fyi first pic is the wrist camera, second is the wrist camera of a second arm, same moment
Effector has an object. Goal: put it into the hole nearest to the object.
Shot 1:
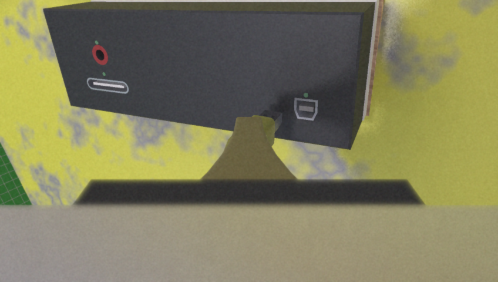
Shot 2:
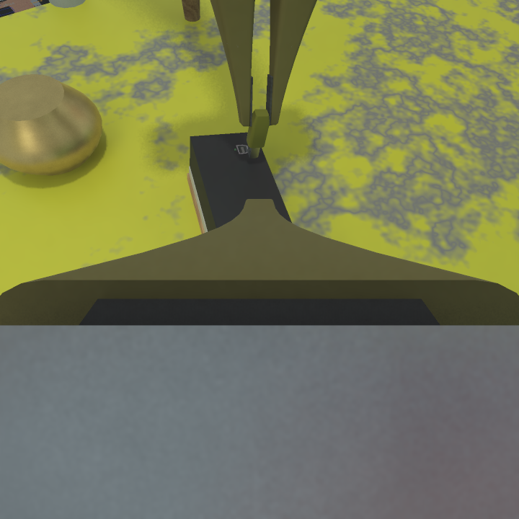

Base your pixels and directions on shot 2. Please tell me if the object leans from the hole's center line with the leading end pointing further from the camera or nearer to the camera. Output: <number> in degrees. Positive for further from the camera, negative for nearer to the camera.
-0.4
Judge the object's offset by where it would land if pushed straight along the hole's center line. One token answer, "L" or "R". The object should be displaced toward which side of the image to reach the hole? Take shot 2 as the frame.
L
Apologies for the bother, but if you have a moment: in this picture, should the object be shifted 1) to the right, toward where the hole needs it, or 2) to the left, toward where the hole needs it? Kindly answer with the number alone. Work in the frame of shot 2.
2
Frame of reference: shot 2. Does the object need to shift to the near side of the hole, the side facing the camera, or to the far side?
far
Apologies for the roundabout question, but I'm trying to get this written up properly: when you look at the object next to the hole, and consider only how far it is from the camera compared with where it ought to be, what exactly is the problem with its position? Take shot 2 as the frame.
It's too close to the camera
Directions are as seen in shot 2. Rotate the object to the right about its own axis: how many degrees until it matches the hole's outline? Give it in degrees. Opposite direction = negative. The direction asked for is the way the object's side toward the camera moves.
2.5
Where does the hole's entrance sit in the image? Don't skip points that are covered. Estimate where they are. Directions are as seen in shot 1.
[305, 109]
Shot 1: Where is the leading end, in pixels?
[273, 118]
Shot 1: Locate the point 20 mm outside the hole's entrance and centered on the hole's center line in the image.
[291, 127]
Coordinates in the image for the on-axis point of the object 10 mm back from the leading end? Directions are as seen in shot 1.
[265, 127]
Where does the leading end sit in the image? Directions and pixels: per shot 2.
[252, 155]
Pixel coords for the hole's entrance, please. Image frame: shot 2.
[243, 149]
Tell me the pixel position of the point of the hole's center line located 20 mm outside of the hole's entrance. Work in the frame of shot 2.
[246, 129]
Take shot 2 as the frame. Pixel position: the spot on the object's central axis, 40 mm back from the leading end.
[261, 112]
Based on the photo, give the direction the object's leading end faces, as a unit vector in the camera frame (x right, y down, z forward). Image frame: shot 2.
[-0.17, 0.51, 0.84]
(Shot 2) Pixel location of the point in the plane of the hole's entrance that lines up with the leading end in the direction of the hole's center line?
[251, 160]
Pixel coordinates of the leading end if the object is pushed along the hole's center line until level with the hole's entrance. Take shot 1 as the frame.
[277, 114]
